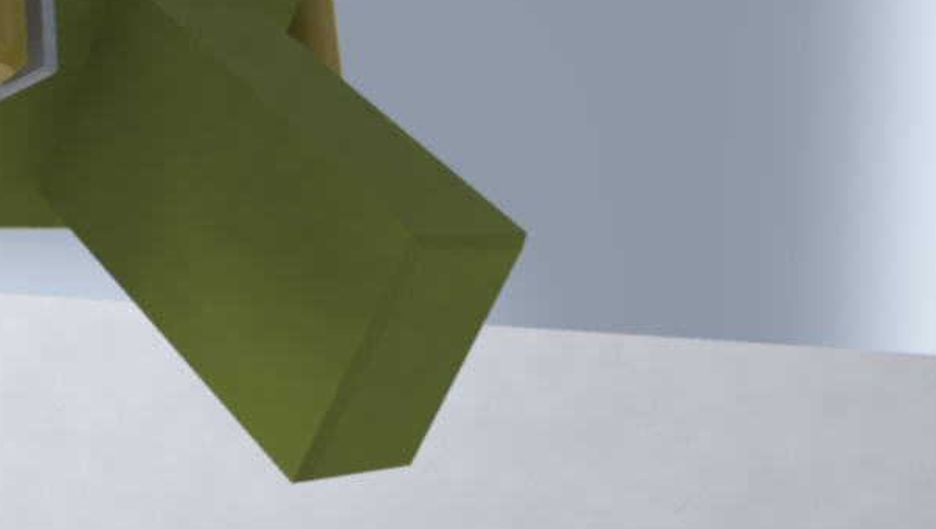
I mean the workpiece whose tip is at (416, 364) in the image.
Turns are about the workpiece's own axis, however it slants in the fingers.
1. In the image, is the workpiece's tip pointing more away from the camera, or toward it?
Toward
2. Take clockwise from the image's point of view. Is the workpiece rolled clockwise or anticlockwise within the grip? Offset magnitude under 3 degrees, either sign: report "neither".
Anticlockwise
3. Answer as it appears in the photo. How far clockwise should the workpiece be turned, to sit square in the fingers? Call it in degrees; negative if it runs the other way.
+11
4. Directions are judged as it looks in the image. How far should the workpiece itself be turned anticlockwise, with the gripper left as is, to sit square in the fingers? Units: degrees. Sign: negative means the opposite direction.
-11
